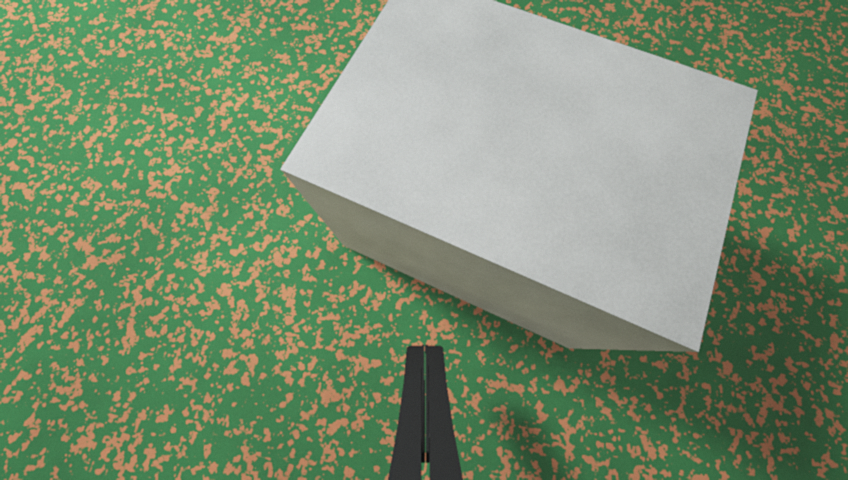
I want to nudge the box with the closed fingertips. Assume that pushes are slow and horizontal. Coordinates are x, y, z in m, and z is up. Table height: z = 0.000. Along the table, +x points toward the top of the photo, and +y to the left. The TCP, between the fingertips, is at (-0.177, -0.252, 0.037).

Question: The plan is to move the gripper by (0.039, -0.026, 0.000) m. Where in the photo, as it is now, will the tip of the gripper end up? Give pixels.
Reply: (494, 242)

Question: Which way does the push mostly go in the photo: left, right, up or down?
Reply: up

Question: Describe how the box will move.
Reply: It slides, and turns counterclockwise by about 10° (seen from above).

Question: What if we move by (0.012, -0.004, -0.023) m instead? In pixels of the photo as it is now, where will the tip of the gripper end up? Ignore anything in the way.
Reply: (434, 318)

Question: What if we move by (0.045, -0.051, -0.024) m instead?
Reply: (539, 242)
